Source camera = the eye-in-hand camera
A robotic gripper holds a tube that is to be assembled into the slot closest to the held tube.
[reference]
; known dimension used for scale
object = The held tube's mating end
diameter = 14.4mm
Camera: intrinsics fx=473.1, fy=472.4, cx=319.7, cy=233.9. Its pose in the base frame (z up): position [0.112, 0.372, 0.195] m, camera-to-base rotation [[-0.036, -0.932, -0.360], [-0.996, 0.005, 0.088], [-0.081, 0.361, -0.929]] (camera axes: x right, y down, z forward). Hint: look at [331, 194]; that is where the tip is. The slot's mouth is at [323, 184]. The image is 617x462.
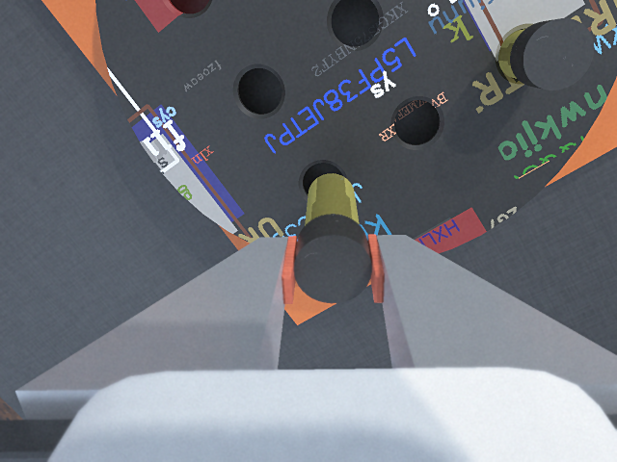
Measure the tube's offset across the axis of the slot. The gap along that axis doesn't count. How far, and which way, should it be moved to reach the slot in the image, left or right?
3.4 mm left
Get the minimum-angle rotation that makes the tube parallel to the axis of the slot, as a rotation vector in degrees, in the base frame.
[-4, 4, 0]
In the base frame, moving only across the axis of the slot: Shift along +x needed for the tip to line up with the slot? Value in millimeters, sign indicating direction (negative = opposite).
-1.8
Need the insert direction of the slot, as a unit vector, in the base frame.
[0.00, 0.00, -1.00]
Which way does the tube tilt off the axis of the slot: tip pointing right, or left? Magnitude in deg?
left, 5°
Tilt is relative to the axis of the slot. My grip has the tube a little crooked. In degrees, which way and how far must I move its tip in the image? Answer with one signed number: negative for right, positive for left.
-5°
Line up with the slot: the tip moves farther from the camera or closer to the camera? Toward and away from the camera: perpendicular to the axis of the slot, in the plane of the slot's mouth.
farther
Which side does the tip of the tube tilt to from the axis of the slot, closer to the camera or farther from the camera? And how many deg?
closer, 3°
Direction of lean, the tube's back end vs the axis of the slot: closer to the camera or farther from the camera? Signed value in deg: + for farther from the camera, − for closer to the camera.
3
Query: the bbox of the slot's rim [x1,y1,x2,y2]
[302, 163, 344, 204]
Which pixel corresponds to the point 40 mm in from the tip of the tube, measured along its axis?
[332, 253]
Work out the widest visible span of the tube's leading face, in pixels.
41 px
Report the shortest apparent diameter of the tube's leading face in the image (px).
39 px
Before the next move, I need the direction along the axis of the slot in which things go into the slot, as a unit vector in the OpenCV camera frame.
[0.08, -0.36, 0.93]
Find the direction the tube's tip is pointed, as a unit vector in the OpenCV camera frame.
[0.01, -0.42, 0.91]
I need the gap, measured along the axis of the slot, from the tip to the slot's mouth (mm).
18.8 mm
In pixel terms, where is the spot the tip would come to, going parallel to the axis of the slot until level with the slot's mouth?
[334, 179]
